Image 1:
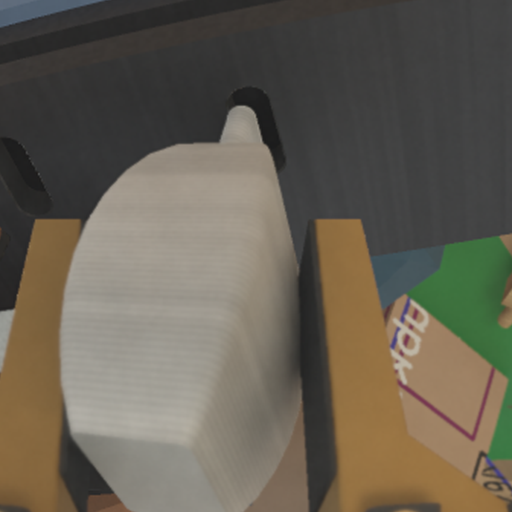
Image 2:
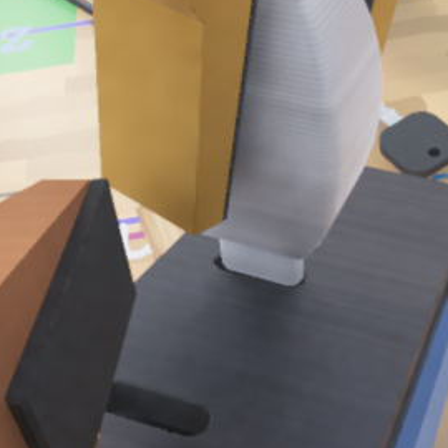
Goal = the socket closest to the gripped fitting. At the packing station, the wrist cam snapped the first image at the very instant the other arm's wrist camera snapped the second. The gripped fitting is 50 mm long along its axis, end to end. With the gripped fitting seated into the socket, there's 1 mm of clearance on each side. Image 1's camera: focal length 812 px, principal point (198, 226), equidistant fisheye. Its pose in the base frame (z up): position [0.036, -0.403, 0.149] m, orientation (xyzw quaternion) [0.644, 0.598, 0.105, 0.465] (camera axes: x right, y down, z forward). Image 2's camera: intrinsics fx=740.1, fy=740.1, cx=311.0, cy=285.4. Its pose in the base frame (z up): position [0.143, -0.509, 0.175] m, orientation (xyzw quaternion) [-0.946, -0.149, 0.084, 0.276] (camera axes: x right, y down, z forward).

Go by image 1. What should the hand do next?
Tilt the gripped fitting's tail end 11 deg right and 3 deg toward the camera, pivoting on its tip. Shift the gripped fitting 1.0 mm right and 1.1 mm toward the camera. Then guide it straight in.

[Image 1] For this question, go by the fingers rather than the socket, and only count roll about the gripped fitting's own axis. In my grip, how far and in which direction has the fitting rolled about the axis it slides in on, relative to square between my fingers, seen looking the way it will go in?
14° counterclockwise

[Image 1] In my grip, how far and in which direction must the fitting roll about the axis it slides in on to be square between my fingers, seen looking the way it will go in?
14° clockwise

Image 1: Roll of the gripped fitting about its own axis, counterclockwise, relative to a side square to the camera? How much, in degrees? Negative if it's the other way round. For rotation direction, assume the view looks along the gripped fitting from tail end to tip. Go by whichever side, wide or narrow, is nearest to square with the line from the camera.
23

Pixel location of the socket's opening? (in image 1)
(257, 134)

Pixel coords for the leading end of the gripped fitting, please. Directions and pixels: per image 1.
(250, 142)

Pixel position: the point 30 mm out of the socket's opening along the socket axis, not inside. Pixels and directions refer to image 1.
(261, 310)

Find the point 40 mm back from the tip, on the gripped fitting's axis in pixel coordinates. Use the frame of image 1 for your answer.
(178, 400)

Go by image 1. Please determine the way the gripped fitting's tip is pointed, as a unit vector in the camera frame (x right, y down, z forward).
[0.23, -0.74, 0.63]

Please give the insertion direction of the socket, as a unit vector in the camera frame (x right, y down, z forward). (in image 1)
[0.03, -0.72, 0.69]

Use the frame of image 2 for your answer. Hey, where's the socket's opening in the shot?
(260, 268)

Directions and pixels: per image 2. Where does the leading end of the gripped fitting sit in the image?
(262, 270)

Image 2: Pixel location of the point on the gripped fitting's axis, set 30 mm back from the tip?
(251, 108)

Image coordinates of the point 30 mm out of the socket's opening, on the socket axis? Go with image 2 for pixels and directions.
(265, 90)

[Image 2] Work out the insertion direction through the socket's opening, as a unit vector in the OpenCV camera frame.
[-0.06, 0.82, 0.56]

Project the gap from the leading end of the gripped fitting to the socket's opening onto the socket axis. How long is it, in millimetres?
0.5 mm

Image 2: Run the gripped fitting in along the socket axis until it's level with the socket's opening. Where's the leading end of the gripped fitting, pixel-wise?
(262, 273)

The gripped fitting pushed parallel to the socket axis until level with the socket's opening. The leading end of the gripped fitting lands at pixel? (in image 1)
(250, 140)
